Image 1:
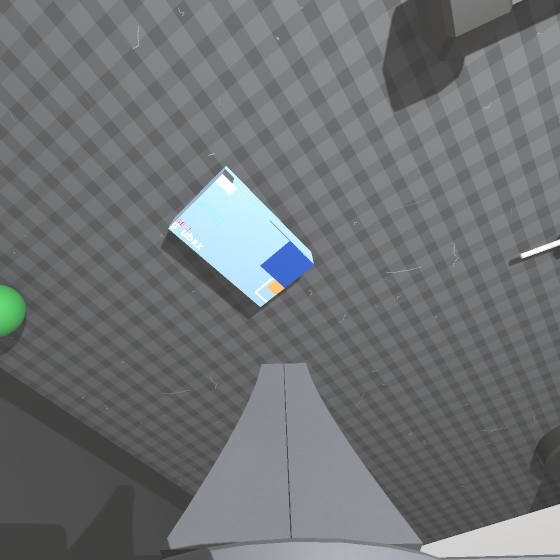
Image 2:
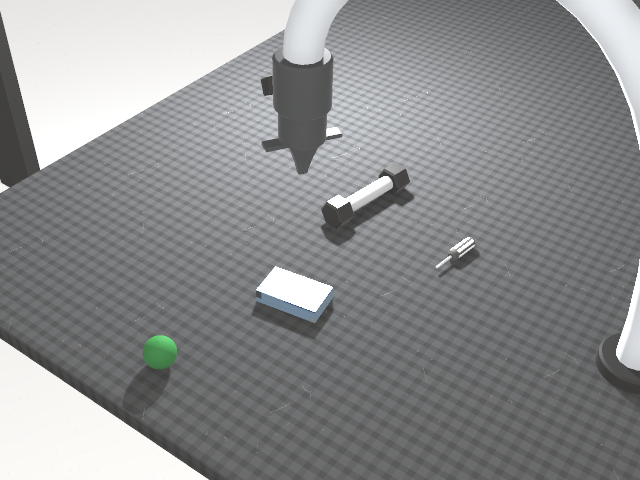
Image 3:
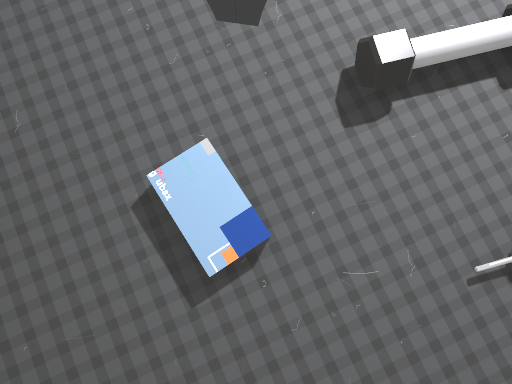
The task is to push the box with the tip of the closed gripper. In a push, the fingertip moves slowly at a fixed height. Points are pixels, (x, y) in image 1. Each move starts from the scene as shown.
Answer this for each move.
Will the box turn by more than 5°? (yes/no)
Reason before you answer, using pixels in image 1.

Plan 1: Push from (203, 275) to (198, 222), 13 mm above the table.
Center of mass: (244, 241)
Looking along the push, its line passes 32 mm left of the center of mass.
Pushing on the left turns it clockwise.
Answer: yes

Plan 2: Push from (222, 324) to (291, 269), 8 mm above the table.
Center of mass: (244, 241)
Looking along the push, its line passes 43 mm right of the center of mass.
Pushing on the right turns it counterclockwise.
Answer: yes
